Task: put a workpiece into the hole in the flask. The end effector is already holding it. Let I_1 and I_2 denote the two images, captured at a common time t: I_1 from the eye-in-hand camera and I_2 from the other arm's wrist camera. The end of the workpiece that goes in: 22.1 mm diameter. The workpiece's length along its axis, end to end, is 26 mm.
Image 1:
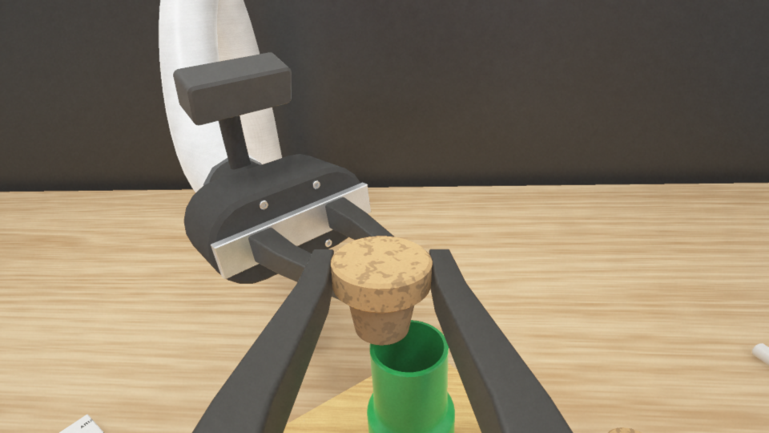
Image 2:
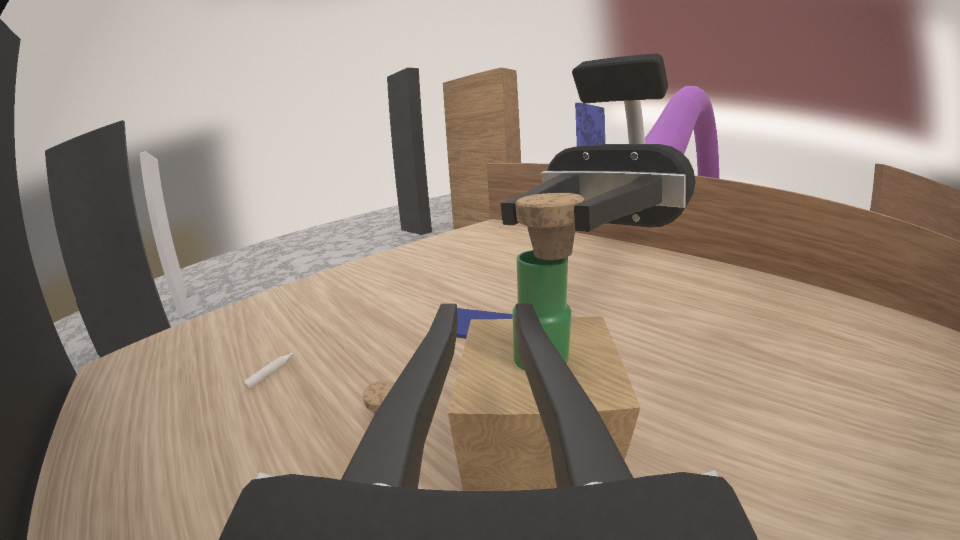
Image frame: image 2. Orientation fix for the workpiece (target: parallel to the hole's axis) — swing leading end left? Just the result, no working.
Yes
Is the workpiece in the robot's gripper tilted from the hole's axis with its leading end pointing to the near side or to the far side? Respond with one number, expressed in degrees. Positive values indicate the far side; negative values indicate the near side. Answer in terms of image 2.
+0.6
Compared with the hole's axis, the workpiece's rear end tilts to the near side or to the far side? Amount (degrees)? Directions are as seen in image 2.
Near side, 0.6 deg
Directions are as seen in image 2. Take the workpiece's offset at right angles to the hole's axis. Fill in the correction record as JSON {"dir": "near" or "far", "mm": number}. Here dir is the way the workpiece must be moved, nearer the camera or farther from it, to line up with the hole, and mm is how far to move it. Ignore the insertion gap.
{"dir": "far", "mm": 7.9}
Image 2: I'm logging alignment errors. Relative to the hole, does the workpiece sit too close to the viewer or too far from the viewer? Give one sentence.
It sits too close to the viewer.
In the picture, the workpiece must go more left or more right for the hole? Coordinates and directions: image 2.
More left
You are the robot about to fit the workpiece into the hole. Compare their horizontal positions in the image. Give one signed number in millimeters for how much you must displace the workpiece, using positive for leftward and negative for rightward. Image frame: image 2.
+5.3 mm
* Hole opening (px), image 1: (408, 345)
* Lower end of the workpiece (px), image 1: (381, 326)
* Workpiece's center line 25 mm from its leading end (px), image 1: (381, 260)
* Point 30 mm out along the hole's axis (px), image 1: (406, 267)
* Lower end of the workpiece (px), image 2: (553, 253)
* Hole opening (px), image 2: (542, 256)
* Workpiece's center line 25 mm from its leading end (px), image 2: (549, 200)
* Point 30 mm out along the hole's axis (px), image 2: (541, 196)
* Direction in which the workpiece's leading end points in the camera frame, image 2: [0.12, 0.92, 0.37]
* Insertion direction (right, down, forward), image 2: [0.06, 0.93, 0.37]
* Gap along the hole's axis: 4.5 mm
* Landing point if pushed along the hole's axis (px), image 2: (553, 262)
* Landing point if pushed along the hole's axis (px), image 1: (382, 337)
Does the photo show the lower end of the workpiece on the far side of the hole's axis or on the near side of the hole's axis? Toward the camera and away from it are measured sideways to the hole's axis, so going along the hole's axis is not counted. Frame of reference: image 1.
Far side
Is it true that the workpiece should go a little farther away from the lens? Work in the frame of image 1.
No
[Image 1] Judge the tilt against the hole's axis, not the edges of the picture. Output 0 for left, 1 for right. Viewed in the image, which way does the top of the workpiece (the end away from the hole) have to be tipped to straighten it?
0
